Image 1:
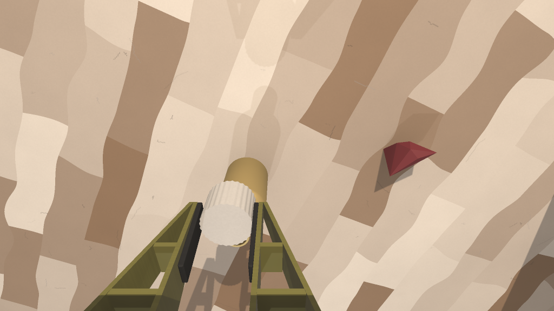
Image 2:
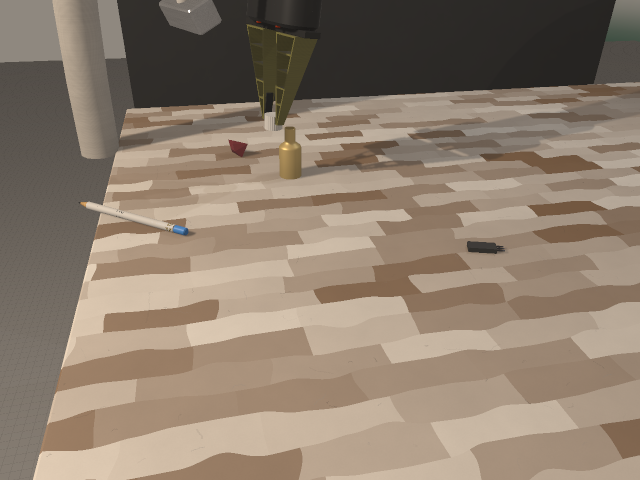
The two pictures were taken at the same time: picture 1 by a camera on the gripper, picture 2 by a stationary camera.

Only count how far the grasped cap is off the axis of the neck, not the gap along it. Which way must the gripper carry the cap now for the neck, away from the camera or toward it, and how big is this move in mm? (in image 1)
Away from the camera, 20.3 mm.

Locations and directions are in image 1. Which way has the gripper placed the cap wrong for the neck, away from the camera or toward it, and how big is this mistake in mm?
Toward the camera, 20.3 mm.

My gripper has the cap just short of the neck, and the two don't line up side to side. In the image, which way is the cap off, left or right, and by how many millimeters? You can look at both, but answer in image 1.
Left, 4.7 mm

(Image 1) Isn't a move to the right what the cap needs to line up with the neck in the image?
Yes
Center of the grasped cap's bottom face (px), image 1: (231,201)
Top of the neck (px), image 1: (236,236)
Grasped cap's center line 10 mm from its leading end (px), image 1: (228,217)
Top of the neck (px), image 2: (289,127)
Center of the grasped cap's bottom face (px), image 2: (273,128)
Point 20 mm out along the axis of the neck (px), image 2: (289,109)
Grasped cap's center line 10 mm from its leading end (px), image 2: (273,118)
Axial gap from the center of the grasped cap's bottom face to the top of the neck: 0.0038 m
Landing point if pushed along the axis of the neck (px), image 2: (273,131)
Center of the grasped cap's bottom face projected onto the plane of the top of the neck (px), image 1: (233,195)
